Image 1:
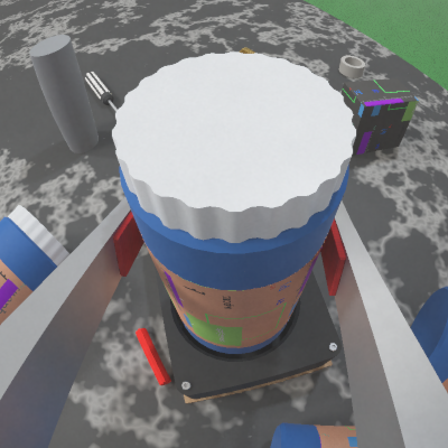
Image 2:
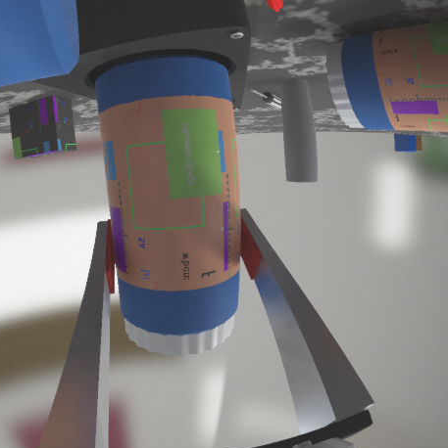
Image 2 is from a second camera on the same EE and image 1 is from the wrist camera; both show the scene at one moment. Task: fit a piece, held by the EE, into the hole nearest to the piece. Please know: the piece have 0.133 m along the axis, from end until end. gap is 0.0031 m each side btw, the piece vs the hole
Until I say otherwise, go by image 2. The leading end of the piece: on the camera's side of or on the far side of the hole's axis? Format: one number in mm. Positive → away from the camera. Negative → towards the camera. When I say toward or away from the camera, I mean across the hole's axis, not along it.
-1
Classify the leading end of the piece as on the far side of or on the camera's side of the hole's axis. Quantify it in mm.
Camera's side, 1 mm
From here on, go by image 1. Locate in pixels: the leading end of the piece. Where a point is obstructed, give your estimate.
[235, 299]
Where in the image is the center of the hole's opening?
[235, 298]
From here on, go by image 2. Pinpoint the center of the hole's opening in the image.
[160, 75]
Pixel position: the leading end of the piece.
[160, 75]
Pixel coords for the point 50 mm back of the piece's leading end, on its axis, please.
[172, 174]
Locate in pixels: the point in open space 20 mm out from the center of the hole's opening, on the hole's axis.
[165, 113]
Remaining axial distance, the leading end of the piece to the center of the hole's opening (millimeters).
0 mm
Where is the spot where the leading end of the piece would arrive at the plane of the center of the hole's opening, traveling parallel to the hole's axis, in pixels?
[160, 74]
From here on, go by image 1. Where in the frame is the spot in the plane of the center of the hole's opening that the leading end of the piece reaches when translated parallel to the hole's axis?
[235, 299]
